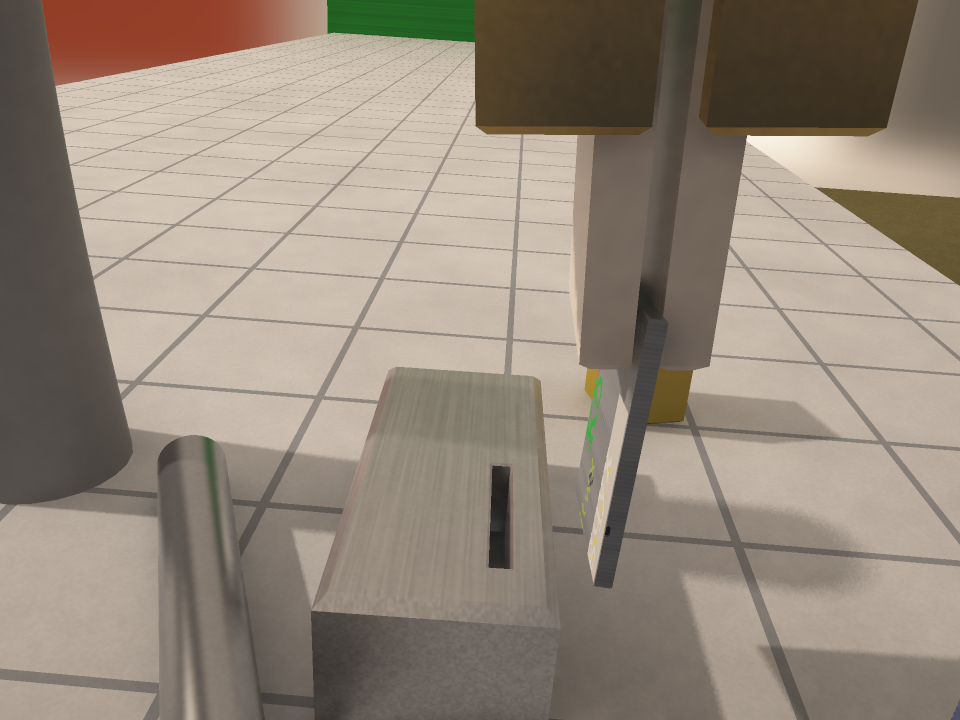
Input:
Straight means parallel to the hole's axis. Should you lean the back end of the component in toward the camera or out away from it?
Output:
toward
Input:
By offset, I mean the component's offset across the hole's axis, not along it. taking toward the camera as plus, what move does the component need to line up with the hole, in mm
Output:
-8.8 mm
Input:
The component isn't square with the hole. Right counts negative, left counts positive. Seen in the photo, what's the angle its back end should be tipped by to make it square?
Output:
3°
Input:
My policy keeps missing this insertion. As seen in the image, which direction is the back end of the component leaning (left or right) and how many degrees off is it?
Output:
Right, 3 degrees
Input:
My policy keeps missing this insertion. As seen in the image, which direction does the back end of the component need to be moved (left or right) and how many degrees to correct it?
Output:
Left, 3 degrees
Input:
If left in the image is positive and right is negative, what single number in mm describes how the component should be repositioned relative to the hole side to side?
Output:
+12.4 mm
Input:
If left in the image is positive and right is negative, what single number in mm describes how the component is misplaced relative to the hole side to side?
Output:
-12.4 mm
